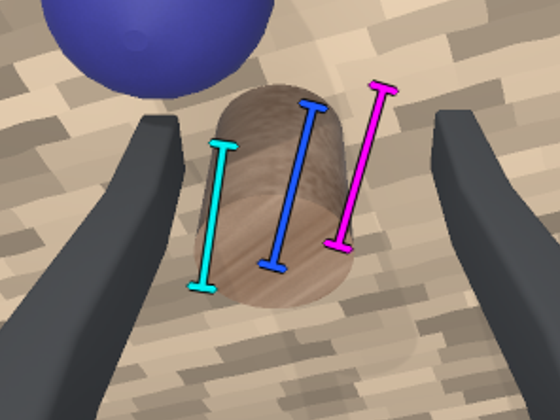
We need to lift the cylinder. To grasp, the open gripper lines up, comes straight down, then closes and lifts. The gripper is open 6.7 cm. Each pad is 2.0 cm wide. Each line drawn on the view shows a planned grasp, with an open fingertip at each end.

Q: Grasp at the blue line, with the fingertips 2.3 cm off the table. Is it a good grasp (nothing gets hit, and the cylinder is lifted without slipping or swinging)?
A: Yes
